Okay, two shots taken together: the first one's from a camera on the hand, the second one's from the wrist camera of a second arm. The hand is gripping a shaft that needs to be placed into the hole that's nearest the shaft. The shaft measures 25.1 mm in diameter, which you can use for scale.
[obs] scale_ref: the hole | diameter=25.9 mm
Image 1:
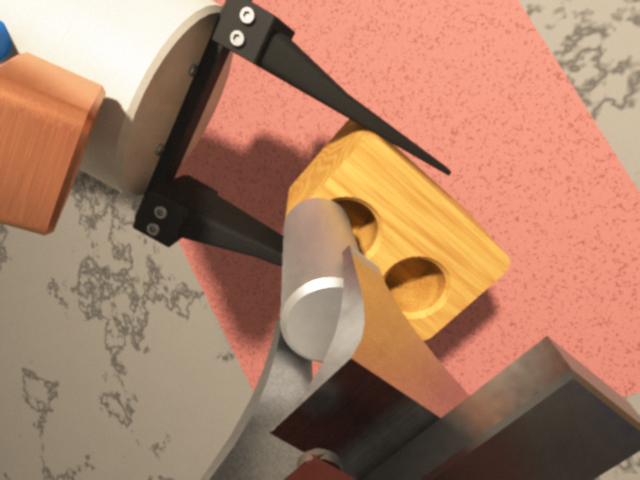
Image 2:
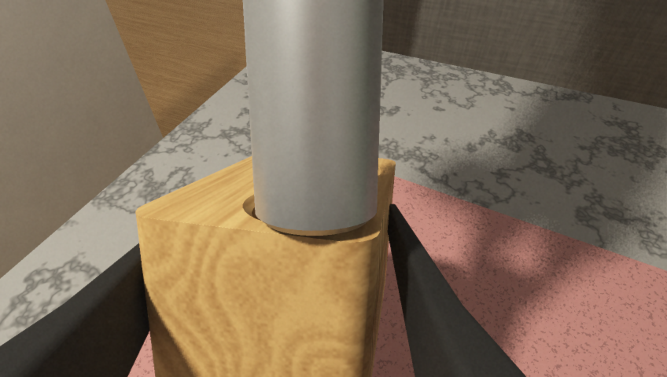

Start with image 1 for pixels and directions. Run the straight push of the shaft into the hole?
No. Tilt the shaft's rear end 2 deg to the left, pivoting on its tip. Shift the shaft 10.6 mm to the right and 4.2 mm away from the viewer. Then slide it straight in.
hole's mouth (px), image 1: (345, 233)
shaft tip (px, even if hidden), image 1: (316, 227)
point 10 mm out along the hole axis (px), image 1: (347, 244)
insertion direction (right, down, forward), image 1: [-0.03, -0.42, 0.91]
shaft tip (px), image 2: (316, 215)
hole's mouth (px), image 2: (306, 203)
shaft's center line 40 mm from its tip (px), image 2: (313, 7)
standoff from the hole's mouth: 1.1 mm
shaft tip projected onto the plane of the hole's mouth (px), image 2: (316, 220)
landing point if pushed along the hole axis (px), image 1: (316, 226)
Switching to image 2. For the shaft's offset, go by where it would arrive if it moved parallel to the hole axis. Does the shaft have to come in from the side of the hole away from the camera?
No
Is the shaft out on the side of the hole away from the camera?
No
